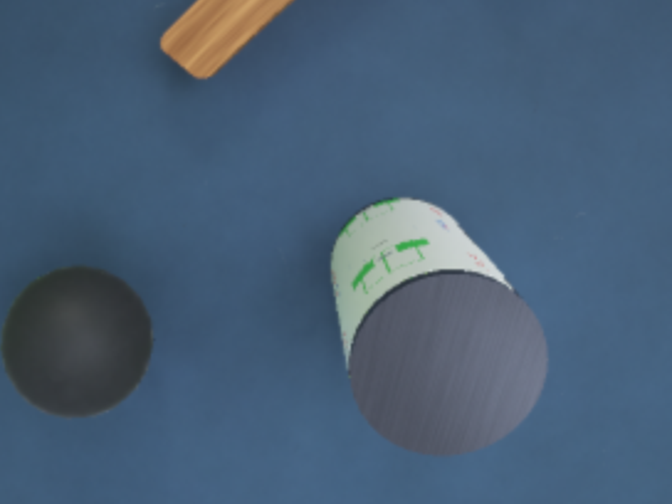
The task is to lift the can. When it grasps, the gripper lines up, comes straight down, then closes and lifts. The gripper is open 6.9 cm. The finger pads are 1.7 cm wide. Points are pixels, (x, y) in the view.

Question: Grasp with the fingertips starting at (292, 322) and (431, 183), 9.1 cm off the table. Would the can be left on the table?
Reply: Yes.
